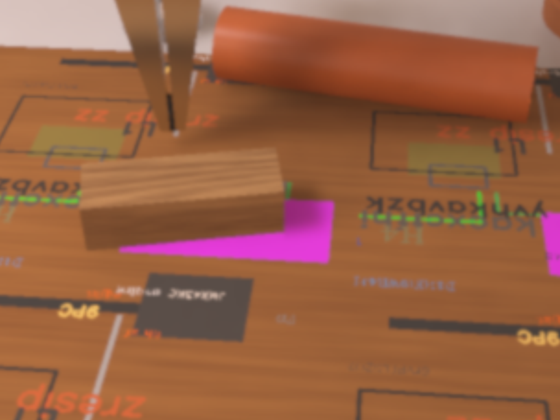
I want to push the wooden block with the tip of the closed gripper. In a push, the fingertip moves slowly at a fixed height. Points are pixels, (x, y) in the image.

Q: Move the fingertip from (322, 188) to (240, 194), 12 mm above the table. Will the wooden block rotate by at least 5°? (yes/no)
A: no
